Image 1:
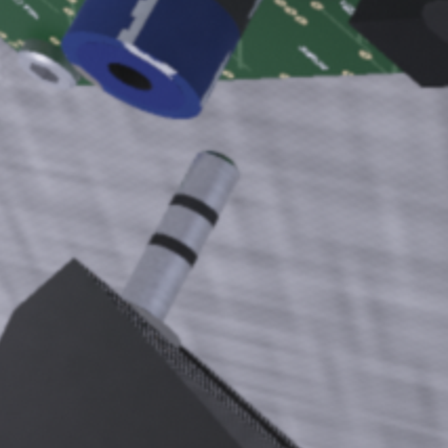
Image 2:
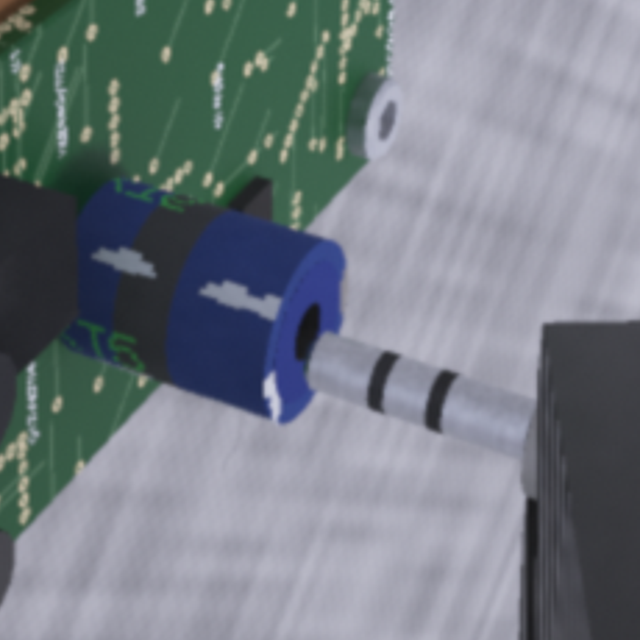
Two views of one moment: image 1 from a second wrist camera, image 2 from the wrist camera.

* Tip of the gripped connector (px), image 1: [221, 160]
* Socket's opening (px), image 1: [130, 76]
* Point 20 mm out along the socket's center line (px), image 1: [10, 288]
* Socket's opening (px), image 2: [307, 331]
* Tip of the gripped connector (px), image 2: [312, 358]
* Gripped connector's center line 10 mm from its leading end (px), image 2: [475, 412]
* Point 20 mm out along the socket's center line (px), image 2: [617, 433]
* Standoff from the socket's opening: 4.4 mm
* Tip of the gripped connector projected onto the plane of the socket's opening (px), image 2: [244, 335]
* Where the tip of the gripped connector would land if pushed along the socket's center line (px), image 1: [247, 111]
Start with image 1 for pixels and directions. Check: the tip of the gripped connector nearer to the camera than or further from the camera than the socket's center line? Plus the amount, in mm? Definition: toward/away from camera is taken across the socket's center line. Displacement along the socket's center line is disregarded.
Nearer, 4.7 mm
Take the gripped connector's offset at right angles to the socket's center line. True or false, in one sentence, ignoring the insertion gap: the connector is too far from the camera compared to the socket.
False, it is not too far from the camera.
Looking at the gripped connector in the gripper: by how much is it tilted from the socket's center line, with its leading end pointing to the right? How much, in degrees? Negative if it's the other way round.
0
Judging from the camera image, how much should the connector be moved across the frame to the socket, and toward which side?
8.9 mm toward the left
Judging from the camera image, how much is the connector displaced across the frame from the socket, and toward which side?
8.9 mm toward the right
